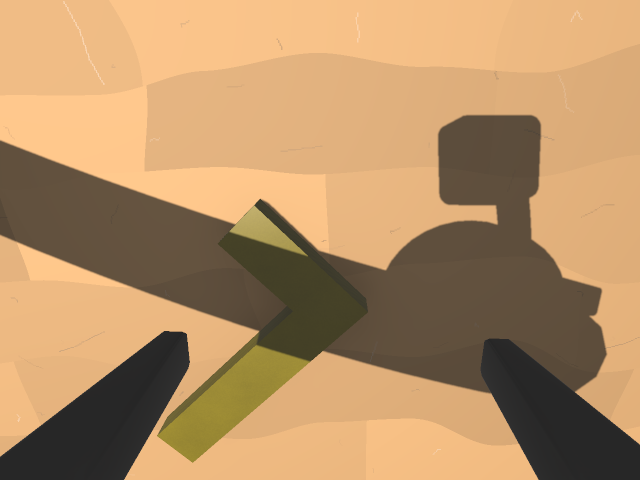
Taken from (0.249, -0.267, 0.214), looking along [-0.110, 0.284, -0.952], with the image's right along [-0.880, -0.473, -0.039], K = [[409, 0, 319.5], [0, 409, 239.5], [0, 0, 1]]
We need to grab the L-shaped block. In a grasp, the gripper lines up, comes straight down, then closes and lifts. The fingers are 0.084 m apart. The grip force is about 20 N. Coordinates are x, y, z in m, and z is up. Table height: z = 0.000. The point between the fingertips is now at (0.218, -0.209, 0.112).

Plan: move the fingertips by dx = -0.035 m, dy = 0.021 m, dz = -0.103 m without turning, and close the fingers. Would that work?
No.

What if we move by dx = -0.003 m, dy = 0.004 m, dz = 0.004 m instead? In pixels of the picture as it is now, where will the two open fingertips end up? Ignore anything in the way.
(188, 370) and (487, 378)

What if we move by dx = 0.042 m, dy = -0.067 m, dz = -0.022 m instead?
(169, 61) and (469, 60)

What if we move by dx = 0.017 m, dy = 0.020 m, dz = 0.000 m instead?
(110, 375) and (392, 382)

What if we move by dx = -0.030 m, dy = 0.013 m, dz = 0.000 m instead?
(261, 424) and (540, 432)

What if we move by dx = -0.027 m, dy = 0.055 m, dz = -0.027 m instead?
(220, 445) and (433, 452)

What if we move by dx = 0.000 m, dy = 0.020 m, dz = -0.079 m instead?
(228, 289) and (402, 292)

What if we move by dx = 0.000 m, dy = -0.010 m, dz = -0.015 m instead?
(215, 299) and (484, 304)
